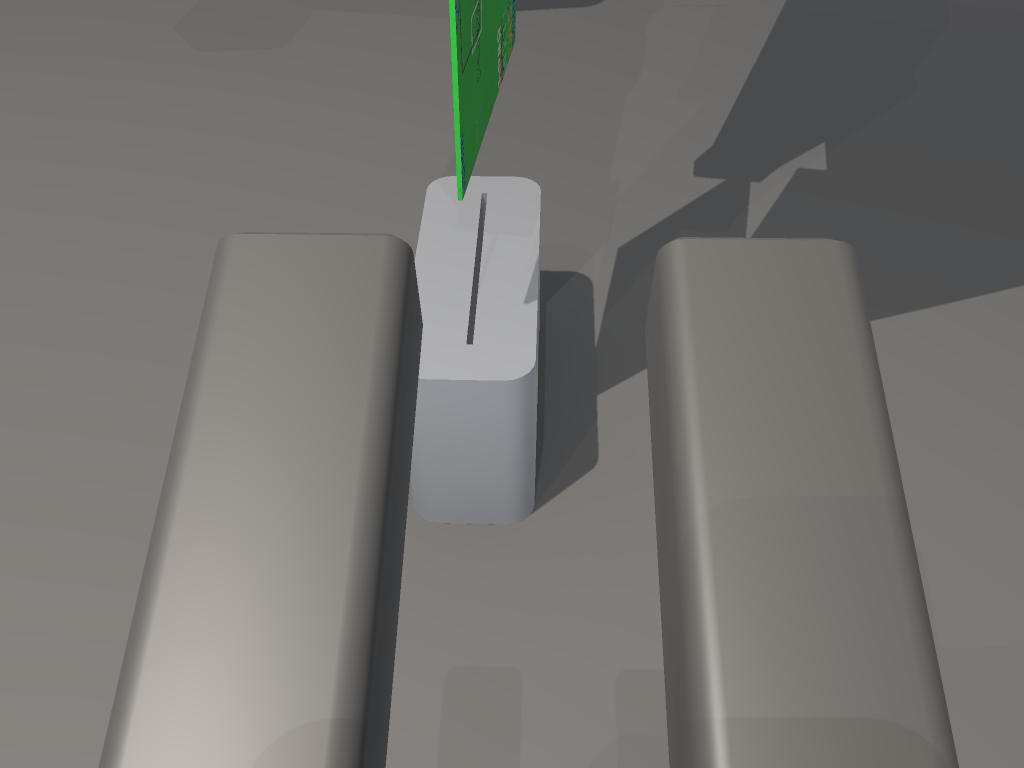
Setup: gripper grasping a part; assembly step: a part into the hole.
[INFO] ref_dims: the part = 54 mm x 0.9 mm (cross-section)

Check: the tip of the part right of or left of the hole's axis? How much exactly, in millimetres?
right, 3.3 mm
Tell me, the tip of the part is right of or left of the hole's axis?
right
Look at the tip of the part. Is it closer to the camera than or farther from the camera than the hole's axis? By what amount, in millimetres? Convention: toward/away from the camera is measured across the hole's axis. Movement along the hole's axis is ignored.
closer, 0.4 mm
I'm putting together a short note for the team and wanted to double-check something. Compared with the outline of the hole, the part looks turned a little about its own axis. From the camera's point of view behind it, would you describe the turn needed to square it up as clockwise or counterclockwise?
Counterclockwise
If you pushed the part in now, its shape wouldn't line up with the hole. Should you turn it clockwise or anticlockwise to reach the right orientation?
Turn it anticlockwise.
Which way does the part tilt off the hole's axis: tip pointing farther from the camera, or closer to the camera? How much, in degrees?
farther, 5.3°
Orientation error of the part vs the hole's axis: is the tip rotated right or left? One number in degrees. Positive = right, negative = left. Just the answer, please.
-0.5
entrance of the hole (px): (477, 262)
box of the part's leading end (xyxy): [459, 44, 514, 196]
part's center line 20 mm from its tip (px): (487, 19)
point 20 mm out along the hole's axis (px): (474, 183)
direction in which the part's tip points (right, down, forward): [0.00, 0.66, 0.75]
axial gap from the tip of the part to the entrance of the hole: 35.7 mm
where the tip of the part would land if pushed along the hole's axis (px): (493, 262)
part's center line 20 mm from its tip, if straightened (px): (486, 14)
